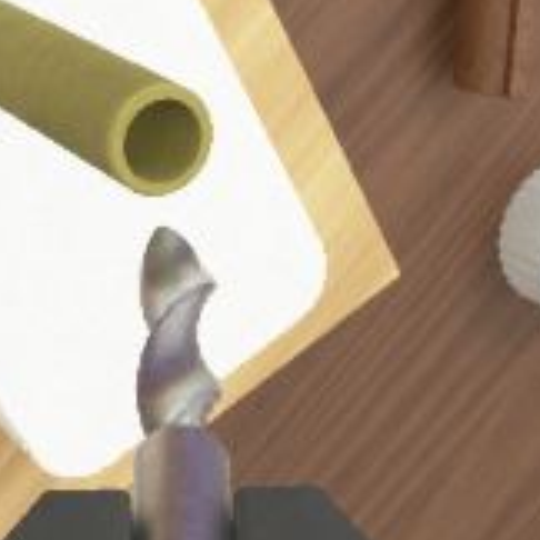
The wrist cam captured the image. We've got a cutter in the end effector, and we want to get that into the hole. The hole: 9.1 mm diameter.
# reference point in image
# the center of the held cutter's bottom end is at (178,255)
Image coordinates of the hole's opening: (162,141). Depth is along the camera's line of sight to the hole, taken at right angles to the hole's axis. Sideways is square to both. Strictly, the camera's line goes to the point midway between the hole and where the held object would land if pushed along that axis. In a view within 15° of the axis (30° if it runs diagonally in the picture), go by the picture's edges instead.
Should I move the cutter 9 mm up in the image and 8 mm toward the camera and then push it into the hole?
No. Tilt the cutter's rear end 21 degrees up in the image and 18 degrees away from the camera, pivoting on its leading end. Then make that move, and slide it straight in.
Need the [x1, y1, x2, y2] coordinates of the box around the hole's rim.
[123, 98, 201, 183]
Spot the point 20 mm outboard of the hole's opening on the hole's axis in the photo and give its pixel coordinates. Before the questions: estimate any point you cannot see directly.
(258,194)
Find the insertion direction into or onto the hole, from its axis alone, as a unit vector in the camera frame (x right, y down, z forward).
[-0.48, -0.33, 0.81]
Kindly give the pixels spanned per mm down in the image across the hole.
9.7
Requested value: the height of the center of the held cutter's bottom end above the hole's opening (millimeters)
1
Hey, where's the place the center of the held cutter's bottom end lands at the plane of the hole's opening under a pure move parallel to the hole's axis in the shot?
(173,252)
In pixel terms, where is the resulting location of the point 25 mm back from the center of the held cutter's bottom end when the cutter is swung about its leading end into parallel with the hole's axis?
(299,336)
